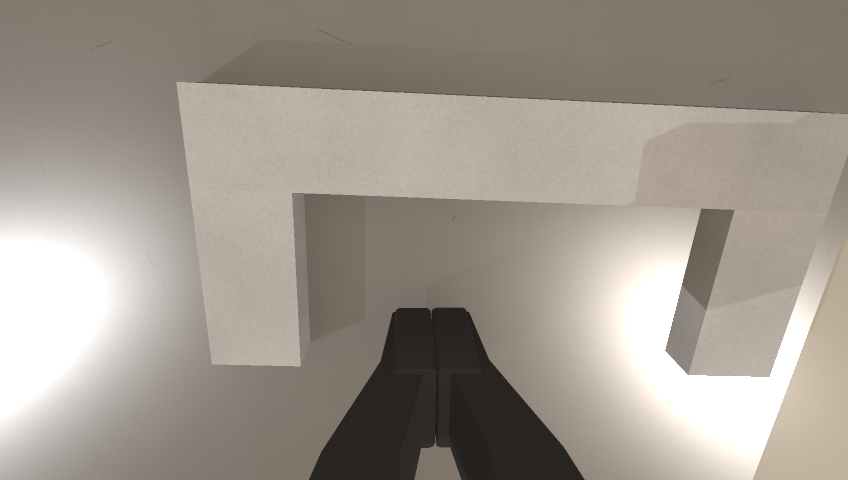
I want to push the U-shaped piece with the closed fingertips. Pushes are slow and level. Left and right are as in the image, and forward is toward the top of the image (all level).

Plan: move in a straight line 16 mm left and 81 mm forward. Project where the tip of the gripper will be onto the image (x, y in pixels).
[364, 49]

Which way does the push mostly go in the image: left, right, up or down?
up

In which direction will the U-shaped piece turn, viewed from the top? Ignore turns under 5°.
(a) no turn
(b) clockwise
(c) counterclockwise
b
